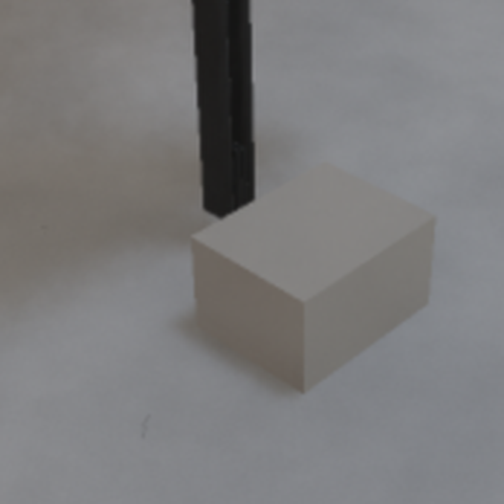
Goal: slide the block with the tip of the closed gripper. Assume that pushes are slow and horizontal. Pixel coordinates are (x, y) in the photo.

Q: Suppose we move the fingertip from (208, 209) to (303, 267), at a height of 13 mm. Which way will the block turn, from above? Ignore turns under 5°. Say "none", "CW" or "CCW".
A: none
